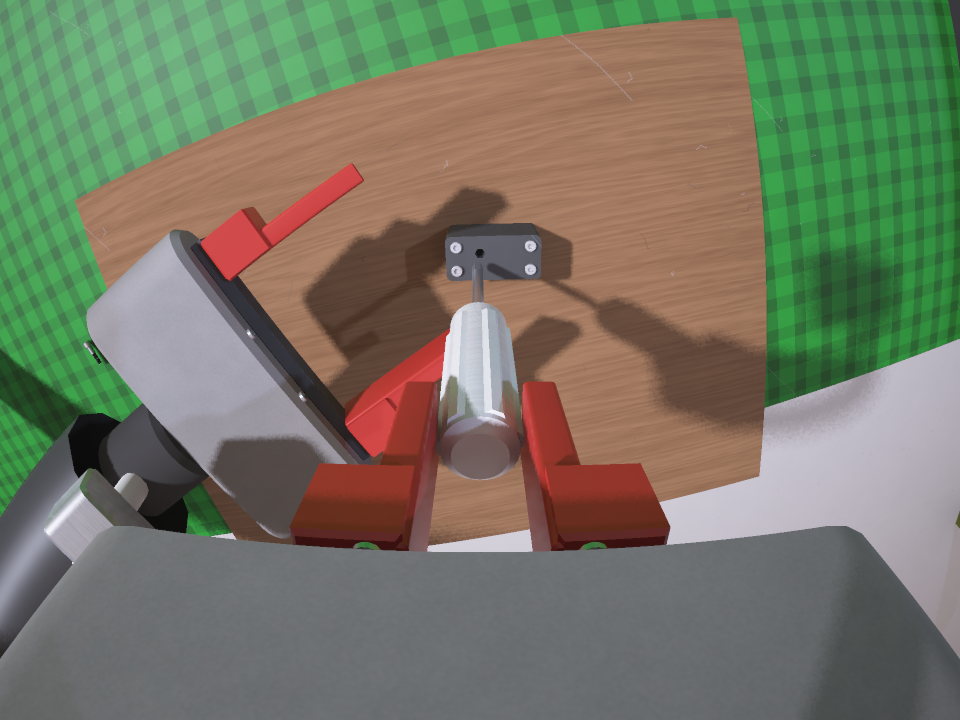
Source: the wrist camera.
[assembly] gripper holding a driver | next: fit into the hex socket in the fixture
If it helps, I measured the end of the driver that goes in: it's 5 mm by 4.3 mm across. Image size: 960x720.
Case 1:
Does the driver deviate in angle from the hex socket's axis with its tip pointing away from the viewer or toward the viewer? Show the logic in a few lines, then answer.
If it were straight, the driver would be seen about 16° from end-on
It's seen about 19° from end-on
Its rear end leans 19 - 16 = 3° away from the viewer, so its tip points toward the viewer
So: Toward
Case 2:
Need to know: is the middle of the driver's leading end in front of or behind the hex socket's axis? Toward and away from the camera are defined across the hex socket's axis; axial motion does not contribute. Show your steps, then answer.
Tip at (477, 266), hex socket at (480, 253)
Gap along the axis ≈ 9.6 mm
Pushed straight in, it lands at (477, 261)
Its miss has a component of 7.7 px away from the viewer
Scale that way ≈ 1.89 px/mm
Offset = 7.7 / 1.89 = 4.1 mm
So: Behind
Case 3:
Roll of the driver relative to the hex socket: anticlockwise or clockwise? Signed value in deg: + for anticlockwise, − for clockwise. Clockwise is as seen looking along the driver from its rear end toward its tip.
-2
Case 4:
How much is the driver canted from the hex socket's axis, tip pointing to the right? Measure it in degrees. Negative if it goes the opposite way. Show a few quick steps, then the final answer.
Tip at (477, 266)
50 mm back along its center line: (478, 306)
If it were straight, that would be at (477, 300)
The difference has a component of 0.7 px to the right
At about 2.45 px/mm, that's 0.7 / 2.45 = 0.3 mm
Its rear end leans asin(0.3 / 50) = 0° that way
So: 0
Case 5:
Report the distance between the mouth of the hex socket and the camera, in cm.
27.7 cm
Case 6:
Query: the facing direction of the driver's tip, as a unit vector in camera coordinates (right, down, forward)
[-0.01, -0.48, 0.88]
